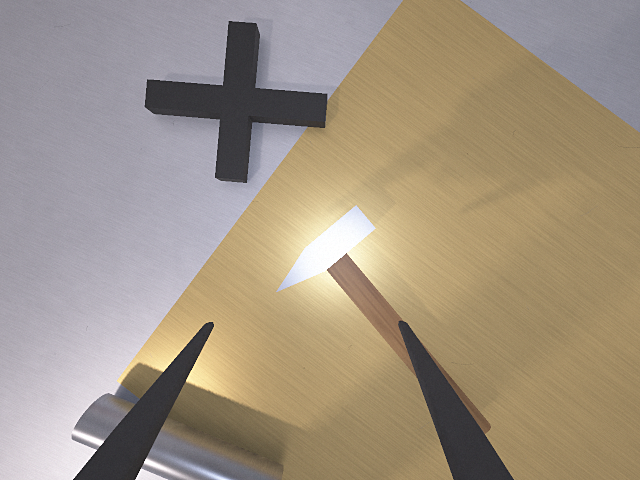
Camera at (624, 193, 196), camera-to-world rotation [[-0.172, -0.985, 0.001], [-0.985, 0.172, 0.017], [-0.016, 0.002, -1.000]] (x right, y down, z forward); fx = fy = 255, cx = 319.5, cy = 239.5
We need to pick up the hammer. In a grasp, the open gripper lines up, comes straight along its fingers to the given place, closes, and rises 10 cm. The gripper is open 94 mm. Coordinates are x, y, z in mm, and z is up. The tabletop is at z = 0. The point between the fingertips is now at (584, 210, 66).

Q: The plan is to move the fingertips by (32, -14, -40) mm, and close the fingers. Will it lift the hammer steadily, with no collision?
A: No

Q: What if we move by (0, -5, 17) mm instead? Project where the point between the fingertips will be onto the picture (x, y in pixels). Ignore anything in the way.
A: (312, 335)

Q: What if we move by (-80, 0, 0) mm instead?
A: (332, 478)
